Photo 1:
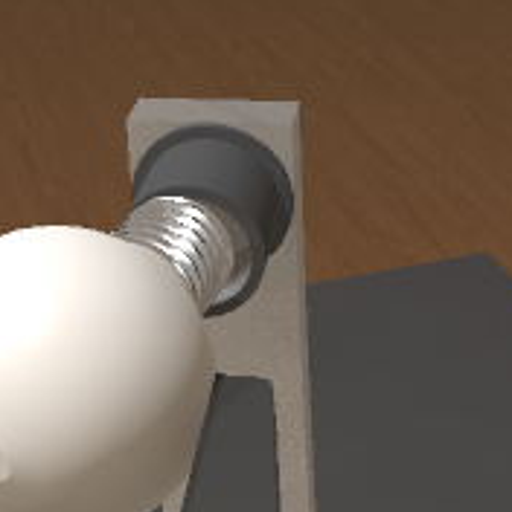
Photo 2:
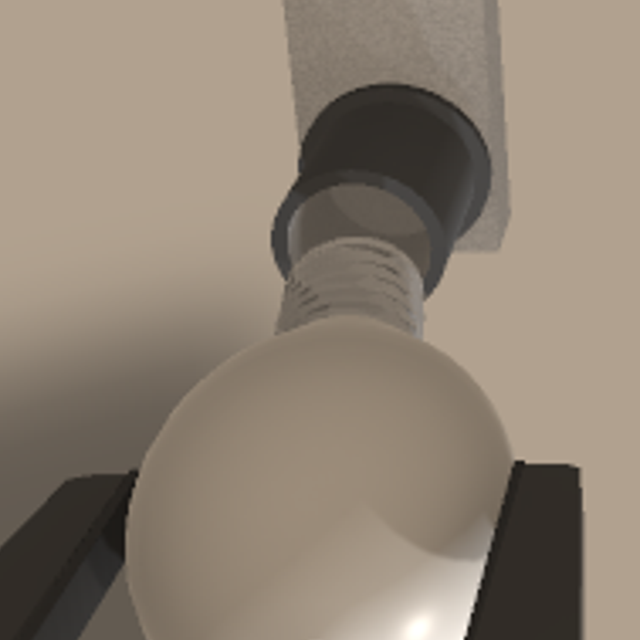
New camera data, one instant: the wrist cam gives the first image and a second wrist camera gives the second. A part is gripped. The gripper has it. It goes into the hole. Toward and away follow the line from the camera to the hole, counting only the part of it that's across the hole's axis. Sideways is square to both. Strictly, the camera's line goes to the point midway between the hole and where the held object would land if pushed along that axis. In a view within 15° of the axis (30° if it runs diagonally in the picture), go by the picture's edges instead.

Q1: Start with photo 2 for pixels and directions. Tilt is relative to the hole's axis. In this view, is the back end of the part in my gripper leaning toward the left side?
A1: No

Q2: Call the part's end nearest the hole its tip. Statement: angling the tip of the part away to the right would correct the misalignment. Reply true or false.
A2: true

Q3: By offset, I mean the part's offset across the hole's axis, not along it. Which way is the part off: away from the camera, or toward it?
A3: away

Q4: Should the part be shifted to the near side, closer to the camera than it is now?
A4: Yes
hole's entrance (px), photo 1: (191, 253)
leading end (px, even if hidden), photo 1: (181, 247)
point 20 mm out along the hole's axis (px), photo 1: (165, 320)
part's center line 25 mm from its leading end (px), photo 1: (108, 328)
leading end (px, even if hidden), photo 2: (354, 292)
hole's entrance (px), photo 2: (359, 247)
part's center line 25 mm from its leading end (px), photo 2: (339, 426)
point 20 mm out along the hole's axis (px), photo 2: (311, 345)
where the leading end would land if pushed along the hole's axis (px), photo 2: (364, 270)
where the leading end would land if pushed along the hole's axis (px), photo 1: (186, 233)
